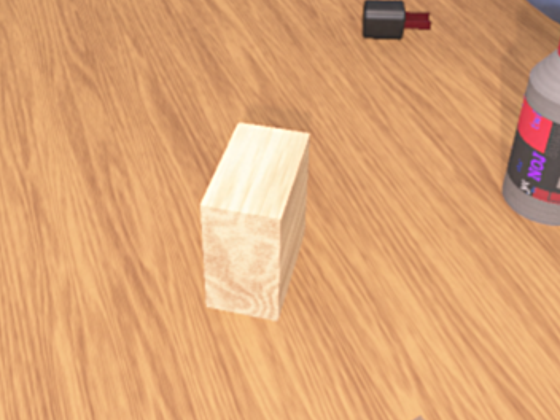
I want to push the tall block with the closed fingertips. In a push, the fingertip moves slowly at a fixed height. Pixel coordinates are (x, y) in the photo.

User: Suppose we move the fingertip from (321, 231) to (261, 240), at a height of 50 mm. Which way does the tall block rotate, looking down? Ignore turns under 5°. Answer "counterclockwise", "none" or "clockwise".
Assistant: clockwise
